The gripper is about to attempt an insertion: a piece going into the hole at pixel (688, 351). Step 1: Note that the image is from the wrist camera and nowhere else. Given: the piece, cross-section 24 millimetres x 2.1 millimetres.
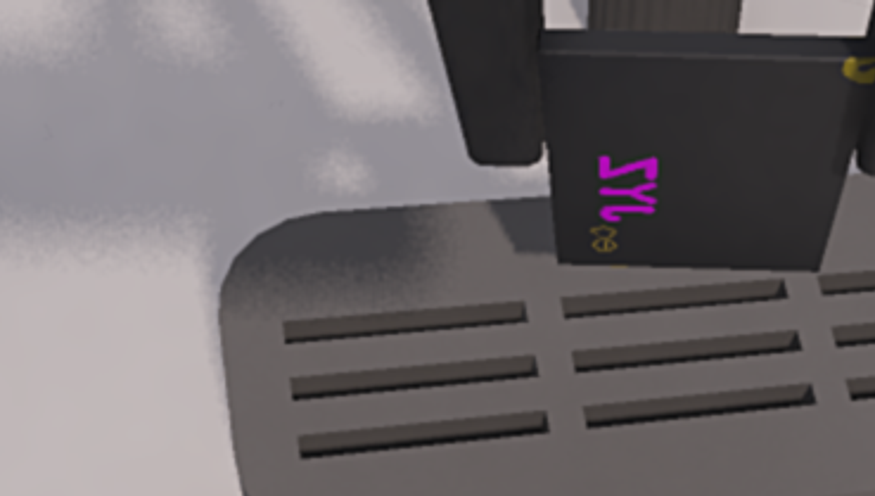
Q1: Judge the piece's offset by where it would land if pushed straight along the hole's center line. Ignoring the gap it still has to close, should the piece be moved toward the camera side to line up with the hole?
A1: No
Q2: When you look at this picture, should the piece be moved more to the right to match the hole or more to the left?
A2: right
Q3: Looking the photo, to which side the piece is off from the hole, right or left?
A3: Left
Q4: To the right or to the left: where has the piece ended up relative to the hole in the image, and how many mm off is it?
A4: To the left, 3.3 mm
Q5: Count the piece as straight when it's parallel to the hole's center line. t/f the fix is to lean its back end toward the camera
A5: false
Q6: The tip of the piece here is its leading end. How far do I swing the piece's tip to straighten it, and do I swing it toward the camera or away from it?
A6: 8.9°, toward the camera
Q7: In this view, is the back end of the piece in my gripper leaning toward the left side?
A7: Yes
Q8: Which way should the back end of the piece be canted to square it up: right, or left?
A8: It should be canted right.
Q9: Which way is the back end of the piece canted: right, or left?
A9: It's canted left.
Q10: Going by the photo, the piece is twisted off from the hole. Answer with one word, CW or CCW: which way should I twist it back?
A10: CCW
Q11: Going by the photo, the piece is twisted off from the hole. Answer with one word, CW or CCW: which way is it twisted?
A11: CW
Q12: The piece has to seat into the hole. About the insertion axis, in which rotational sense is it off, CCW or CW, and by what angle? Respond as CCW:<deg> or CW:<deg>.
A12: CW:12.8
